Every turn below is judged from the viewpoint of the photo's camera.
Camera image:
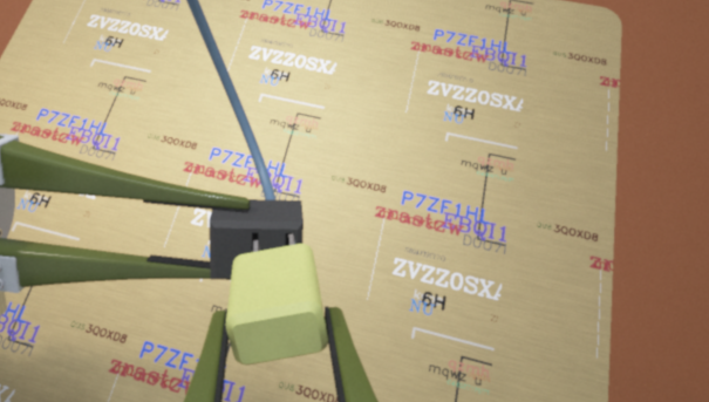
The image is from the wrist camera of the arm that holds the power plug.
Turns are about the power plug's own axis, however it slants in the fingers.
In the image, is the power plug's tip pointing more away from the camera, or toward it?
away

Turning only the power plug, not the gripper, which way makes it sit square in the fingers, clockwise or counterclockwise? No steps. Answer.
clockwise
